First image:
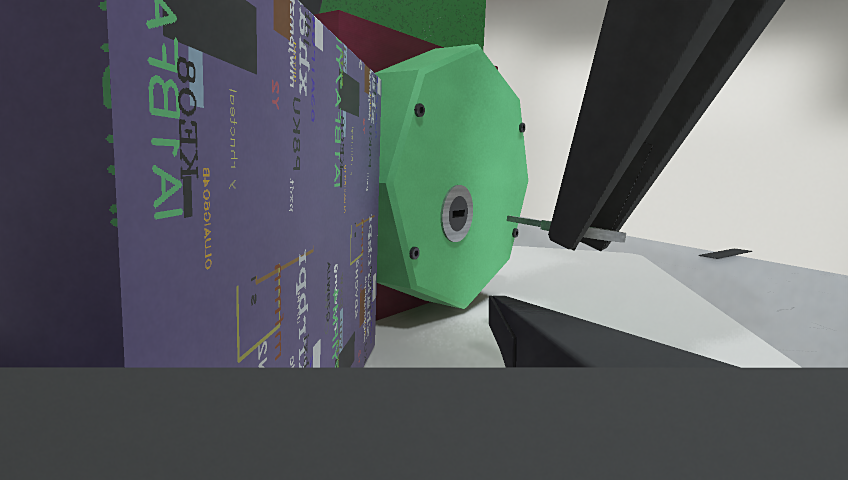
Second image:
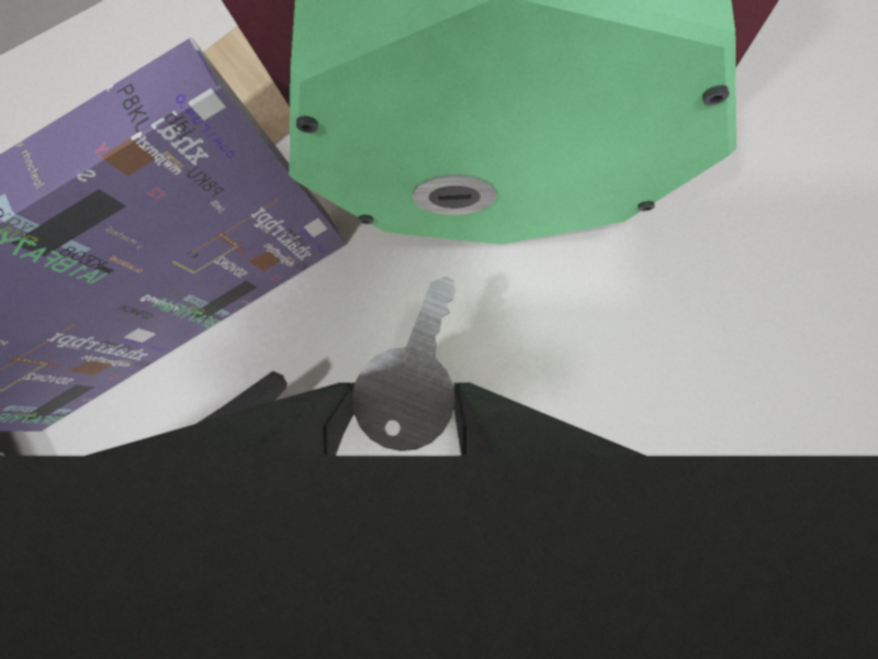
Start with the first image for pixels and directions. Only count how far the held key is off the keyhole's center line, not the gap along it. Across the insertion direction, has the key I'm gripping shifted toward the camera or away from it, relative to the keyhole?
It has shifted toward the camera.

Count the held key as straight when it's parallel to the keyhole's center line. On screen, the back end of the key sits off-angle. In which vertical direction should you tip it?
Up

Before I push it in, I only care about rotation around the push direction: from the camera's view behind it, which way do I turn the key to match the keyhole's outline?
Counterclockwise

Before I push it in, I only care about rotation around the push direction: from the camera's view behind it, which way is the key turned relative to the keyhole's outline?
Clockwise

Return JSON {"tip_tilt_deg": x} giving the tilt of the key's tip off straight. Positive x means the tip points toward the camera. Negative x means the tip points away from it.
{"tip_tilt_deg": -20}

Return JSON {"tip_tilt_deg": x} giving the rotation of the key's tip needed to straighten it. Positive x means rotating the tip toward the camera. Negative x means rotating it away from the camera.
{"tip_tilt_deg": 20}

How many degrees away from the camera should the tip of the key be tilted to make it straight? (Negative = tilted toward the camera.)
-20°
